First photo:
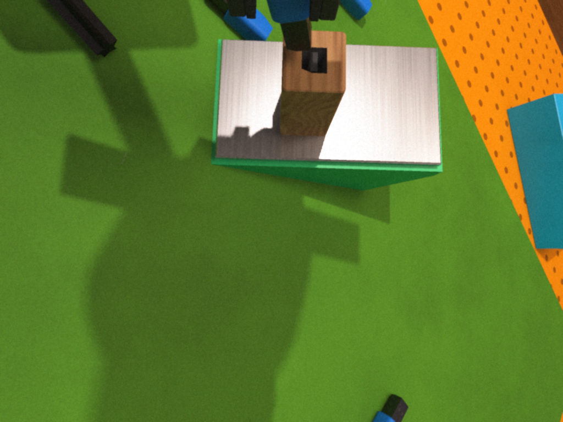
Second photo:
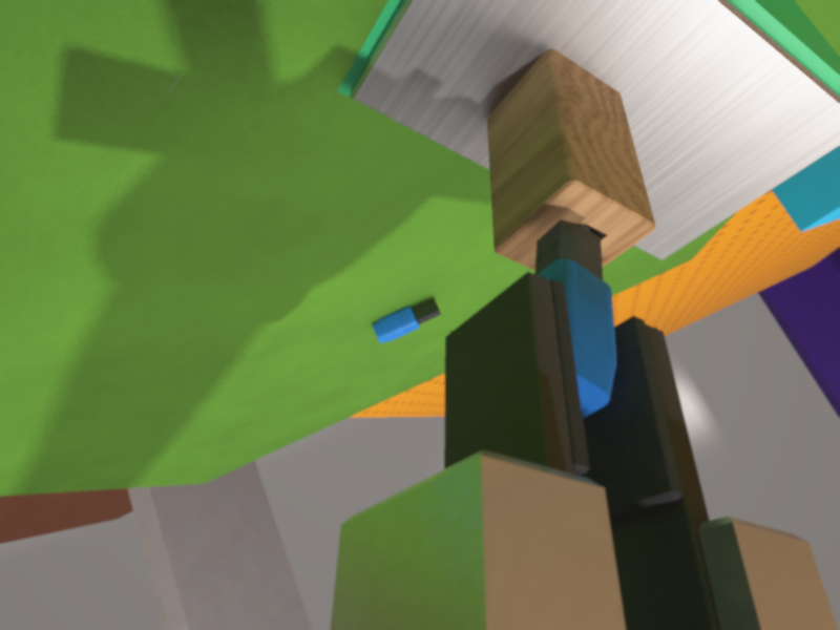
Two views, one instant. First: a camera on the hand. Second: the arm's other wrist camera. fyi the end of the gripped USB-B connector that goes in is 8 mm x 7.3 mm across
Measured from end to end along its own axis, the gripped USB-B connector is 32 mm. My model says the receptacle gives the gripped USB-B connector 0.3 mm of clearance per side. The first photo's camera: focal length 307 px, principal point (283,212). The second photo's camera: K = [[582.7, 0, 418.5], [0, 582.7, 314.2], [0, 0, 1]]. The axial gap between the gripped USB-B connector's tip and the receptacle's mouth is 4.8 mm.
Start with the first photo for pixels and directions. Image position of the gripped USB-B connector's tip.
(299,40)
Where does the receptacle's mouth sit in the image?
(314,60)
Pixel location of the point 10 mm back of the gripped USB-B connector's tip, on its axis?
(293,12)
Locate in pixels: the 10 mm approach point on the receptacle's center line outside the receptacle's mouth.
(318,37)
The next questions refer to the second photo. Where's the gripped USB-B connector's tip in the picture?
(565,241)
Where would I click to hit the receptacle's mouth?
(572,240)
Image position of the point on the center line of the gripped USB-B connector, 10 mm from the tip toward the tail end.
(565,282)
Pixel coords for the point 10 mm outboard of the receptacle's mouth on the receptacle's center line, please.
(580,286)
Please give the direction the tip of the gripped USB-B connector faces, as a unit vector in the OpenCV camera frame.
[0.18, -0.70, 0.69]
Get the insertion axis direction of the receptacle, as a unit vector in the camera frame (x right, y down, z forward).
[0.03, -0.83, 0.56]
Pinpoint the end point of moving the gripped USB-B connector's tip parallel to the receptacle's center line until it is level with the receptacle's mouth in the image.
(562,219)
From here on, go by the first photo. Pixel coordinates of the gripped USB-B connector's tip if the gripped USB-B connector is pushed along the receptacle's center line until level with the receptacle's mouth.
(298,50)
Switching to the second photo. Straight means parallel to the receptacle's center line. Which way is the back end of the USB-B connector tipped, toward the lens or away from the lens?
Toward the lens
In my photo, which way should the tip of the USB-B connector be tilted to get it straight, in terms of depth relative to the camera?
Toward the camera
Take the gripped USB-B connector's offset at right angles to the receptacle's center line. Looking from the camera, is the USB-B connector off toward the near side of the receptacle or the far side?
Near side
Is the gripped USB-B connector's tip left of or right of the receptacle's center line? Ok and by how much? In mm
left, 1.2 mm
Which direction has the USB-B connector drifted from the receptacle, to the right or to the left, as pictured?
It has drifted to the left.
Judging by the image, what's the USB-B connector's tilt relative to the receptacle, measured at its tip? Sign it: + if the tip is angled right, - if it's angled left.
5.2°
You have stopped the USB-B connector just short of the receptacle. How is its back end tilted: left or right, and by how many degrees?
Left, 5.2°
